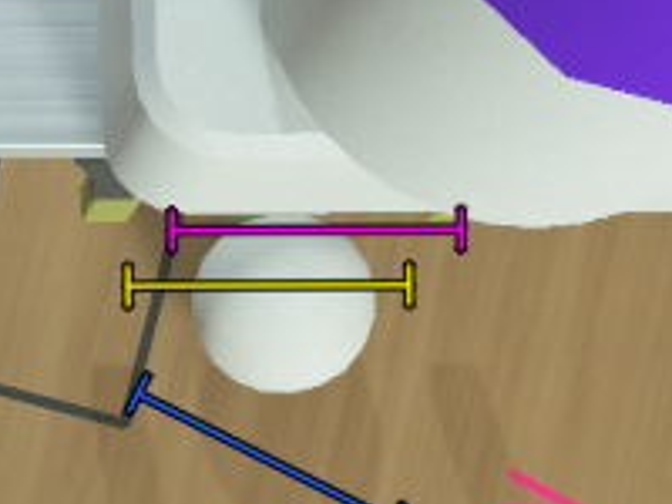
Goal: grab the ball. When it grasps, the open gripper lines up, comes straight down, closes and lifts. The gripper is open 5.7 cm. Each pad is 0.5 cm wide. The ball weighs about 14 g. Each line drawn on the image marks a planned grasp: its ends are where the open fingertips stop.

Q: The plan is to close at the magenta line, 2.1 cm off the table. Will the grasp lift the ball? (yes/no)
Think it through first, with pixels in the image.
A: Open fingertips: [171, 230] and [461, 229]
Way in: clear.
The fingers overlap it by 0.9 cm from their tips.
They meet a corner or a slope.
That's too steep for friction to hold.
Answer: no
